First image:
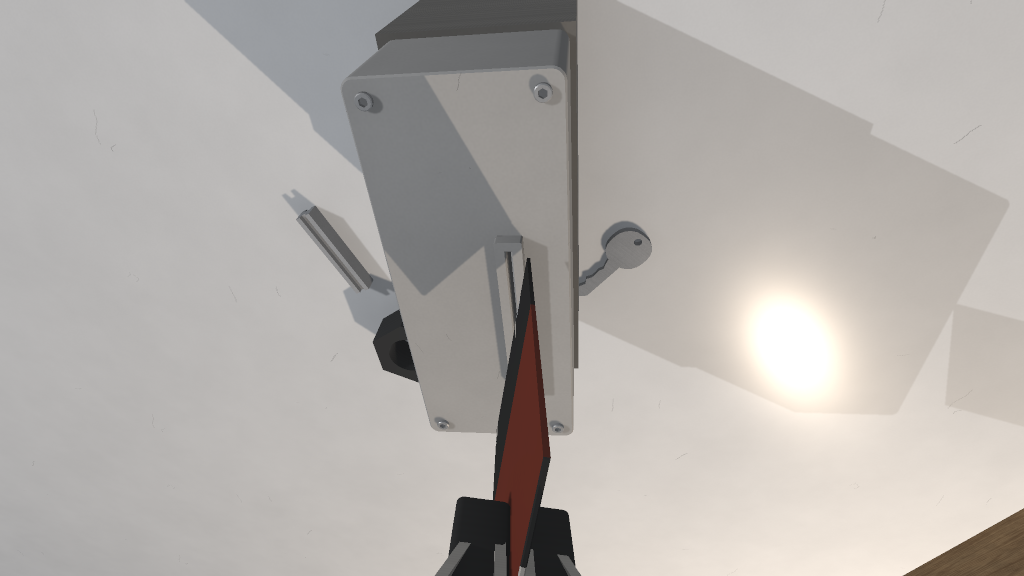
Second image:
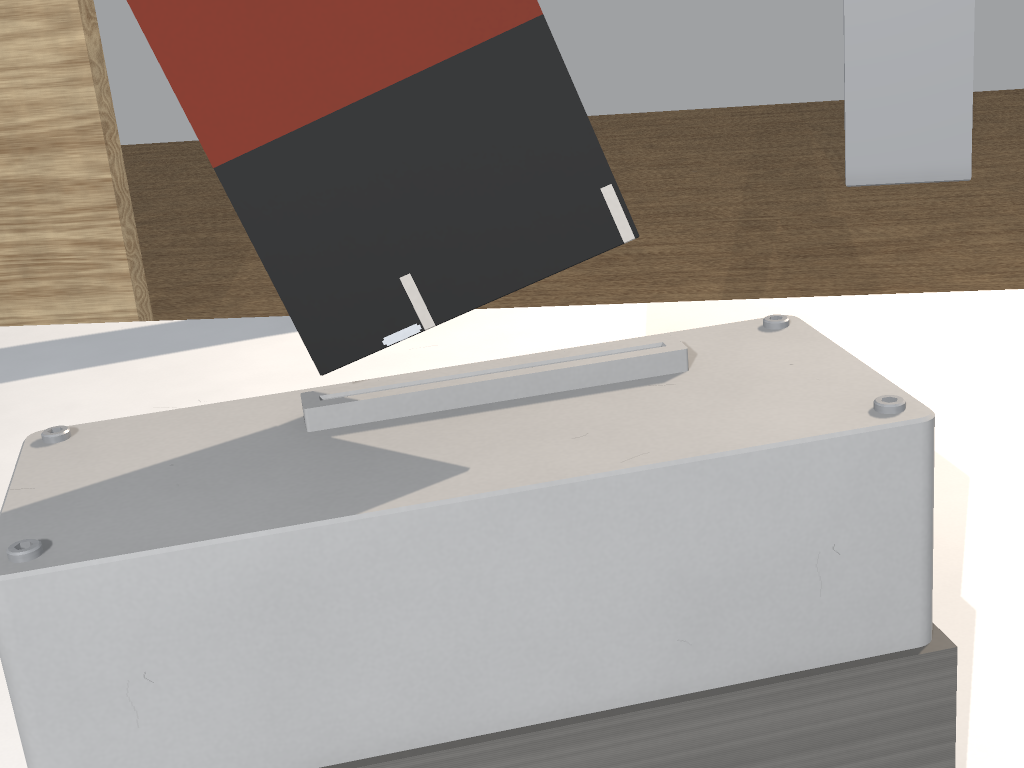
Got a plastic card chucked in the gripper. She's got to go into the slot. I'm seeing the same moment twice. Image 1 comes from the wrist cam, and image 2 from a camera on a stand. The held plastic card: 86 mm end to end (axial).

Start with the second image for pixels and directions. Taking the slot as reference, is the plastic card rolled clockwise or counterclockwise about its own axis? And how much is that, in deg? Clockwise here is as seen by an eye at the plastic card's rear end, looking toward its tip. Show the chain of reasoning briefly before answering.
Across its tip, its midline runs from [329, 372] to [631, 240]
Matched to the slot, that would run from [327, 381] to [625, 234]
So it's rolled about 13° clockwise
=> Clockwise, 13 degrees

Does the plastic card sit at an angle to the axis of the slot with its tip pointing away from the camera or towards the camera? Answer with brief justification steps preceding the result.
If it were straight, the plastic card would be seen about 73° from end-on
It's seen about 78° from end-on
Its rear end leans 78 - 73 = 5° away from the camera, so its tip points towards the camera
=> Towards

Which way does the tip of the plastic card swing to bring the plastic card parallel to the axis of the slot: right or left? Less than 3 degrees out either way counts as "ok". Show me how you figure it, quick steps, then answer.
Tip at [477, 307]
30 mm back along its center line: [392, 128]
If it were straight, that would be at [457, 111]
The difference has a component of 66.7 px left
At about 6.8 px/mm, that's 66.7 / 6.8 = 9.8 mm
Its rear end leans asin(9.8 / 30) = 19° that way, so its tip points right
=> Left

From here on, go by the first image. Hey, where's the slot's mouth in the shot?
[515, 328]

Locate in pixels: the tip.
[512, 348]

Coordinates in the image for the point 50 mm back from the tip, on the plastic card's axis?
[511, 458]

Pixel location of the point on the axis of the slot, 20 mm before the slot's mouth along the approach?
[508, 377]

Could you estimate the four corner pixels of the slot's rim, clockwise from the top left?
[506, 256], [510, 256], [523, 387], [519, 387]

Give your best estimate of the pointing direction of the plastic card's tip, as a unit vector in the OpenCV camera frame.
[0.00, -0.32, 0.95]

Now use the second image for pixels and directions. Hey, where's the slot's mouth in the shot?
[495, 370]

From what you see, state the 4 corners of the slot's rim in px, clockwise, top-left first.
[328, 395], [654, 344], [657, 346], [329, 398]

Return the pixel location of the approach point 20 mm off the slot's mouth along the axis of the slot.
[483, 246]

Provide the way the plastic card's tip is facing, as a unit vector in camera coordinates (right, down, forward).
[0.41, 0.87, 0.27]

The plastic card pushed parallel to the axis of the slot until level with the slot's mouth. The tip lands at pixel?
[484, 371]

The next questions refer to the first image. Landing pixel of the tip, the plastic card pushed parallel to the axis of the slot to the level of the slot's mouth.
[516, 323]

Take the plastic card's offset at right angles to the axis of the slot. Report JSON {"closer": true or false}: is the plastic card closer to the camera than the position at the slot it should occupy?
{"closer": true}

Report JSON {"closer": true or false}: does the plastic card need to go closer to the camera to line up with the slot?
{"closer": false}
